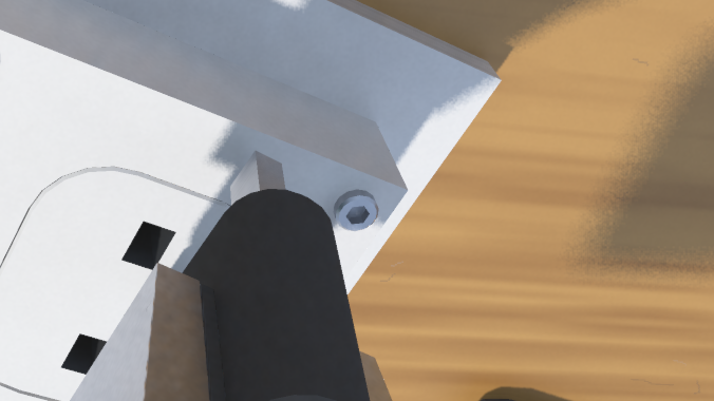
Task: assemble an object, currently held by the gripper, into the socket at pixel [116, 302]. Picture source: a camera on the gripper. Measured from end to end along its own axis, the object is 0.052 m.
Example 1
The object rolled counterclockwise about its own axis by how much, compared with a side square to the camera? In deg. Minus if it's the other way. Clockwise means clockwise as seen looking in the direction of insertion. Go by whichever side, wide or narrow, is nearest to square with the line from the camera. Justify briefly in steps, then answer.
Across its tip, its midline runs from [200, 227] to [226, 239]
Square to the camera, that would run from [198, 233] to [228, 232]
So it's rolled about 32° clockwise
=> -32
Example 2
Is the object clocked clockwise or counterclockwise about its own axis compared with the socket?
Clockwise
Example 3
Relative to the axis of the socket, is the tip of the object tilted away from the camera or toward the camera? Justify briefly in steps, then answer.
If it were straight, the object would be seen about 37° from end-on
It's seen about 35° from end-on
Its back end leans 37 - 35 = 2° toward the camera, so its tip points away from the camera
=> Away
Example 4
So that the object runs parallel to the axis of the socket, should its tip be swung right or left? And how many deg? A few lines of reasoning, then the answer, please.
Tip at [213, 233]
10 mm back along its center line: [214, 278]
If it were straight, that would be at [221, 280]
The difference has a component of 6.7 px left
At about 7.88 px/mm, that's 6.7 / 7.88 = 0.9 mm
Its back end leans asin(0.9 / 10) = 5° that way, so its tip points right
=> 5 degrees left
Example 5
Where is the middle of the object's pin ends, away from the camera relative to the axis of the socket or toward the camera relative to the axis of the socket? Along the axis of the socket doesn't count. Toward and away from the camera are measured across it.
Toward
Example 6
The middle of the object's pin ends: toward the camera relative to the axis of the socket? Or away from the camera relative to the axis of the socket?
Toward
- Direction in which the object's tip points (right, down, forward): [-0.04, -0.53, 0.85]
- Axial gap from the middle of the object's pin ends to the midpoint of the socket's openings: 2.9 mm
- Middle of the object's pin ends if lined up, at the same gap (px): [116, 316]
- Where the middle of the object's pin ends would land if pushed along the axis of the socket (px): [210, 220]
